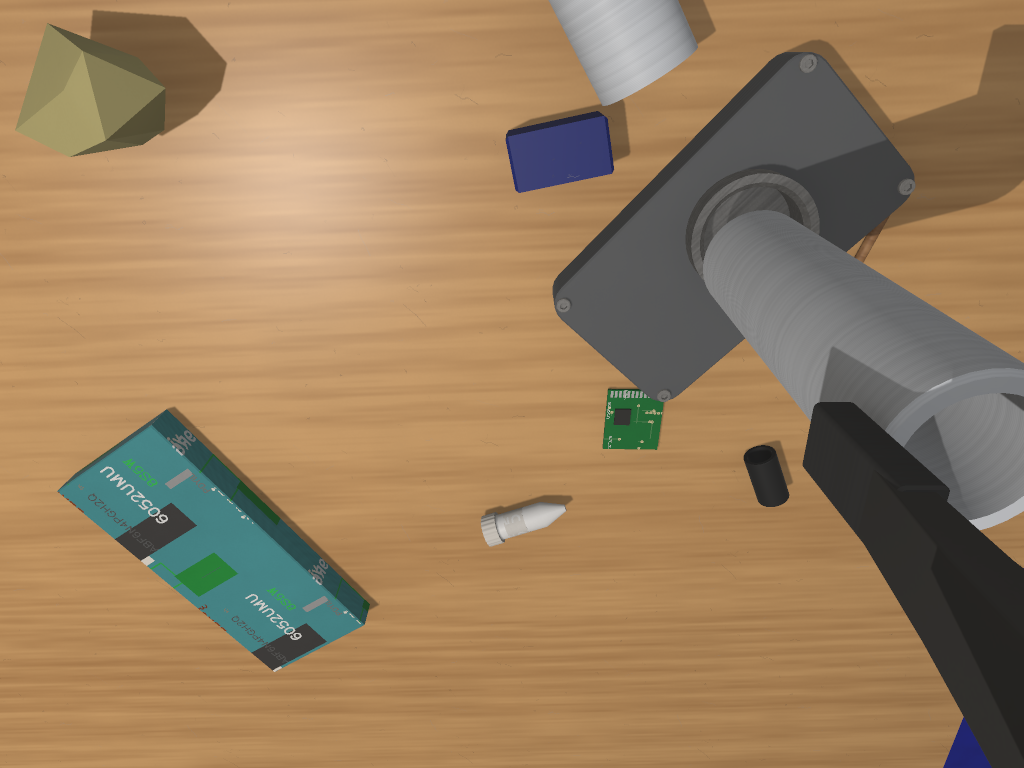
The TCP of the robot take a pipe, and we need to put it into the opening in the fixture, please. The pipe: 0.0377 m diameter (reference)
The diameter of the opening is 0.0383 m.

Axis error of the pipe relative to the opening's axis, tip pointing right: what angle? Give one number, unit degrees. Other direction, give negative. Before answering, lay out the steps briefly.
Tip at (755, 262)
50 mm back along its center line: (810, 312)
If it were straight, that would be at (810, 312)
The difference has a component of 0.0 px right
At about 3.41 px/mm, that's 0.0 / 3.41 = 0.0 mm
Its tail end leans asin(0.0 / 50) = 0° that way
So: 0
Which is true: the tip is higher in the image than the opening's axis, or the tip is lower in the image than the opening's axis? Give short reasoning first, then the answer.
Tip at (755, 262), opening at (755, 238)
Gap along the axis ≈ 20.6 mm
Pushed straight in, it lands at (738, 247)
Its miss has a component of 8.8 px down in the image
Scale that way ≈ 2.58 px/mm
Offset = 8.8 / 2.58 = 3.4 mm
So: lower
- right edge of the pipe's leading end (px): (807, 262)
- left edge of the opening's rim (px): (705, 238)
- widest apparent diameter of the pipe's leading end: 112 px
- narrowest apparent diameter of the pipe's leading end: 94 px
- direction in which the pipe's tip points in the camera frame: [0.01, -0.45, 0.89]
